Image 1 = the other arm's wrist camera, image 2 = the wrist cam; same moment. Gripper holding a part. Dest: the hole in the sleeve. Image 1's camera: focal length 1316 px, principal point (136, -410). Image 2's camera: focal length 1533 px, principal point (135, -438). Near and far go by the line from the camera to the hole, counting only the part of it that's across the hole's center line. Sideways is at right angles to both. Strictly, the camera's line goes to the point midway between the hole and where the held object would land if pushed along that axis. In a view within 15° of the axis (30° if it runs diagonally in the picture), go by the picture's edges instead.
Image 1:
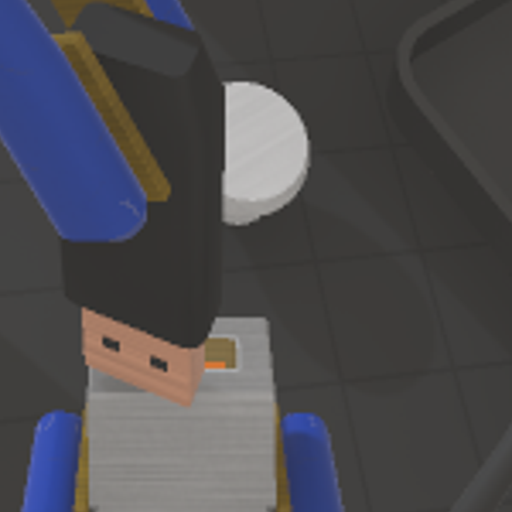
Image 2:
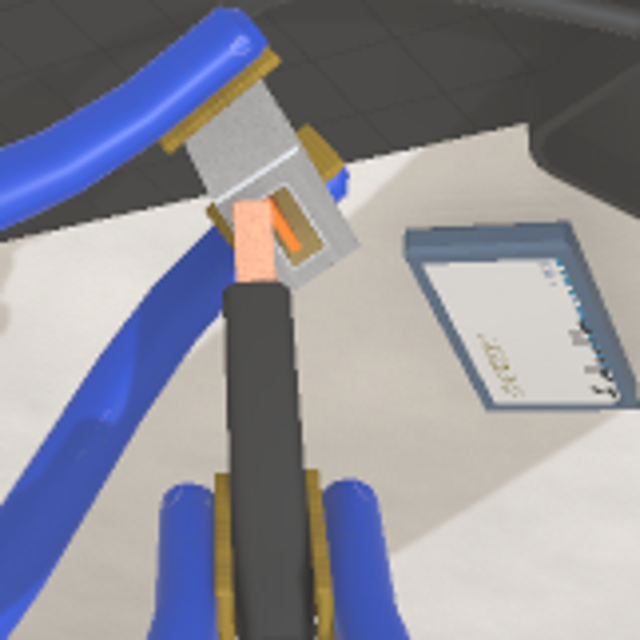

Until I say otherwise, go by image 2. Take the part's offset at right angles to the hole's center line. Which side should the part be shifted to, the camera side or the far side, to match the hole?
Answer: The far side, 3 mm.
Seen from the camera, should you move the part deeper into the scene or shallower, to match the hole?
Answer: Deeper
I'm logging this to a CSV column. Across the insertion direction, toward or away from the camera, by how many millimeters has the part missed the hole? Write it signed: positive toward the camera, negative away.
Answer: 3
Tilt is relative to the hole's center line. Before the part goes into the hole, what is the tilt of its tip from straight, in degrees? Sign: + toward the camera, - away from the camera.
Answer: +2°
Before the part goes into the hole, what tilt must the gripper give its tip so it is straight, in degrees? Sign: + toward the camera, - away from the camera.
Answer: -2°
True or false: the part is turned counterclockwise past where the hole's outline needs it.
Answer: False
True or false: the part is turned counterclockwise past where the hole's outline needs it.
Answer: False
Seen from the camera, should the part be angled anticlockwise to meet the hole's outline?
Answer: Yes
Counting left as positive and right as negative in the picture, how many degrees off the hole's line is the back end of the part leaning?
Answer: 19°
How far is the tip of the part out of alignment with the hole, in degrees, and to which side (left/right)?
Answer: 19 degrees, right
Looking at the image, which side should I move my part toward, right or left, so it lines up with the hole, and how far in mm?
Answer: Right, 4 mm
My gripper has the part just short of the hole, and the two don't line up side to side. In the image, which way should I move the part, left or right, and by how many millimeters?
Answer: Right, 4 mm
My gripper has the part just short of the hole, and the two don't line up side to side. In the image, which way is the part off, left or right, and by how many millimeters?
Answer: Left, 4 mm
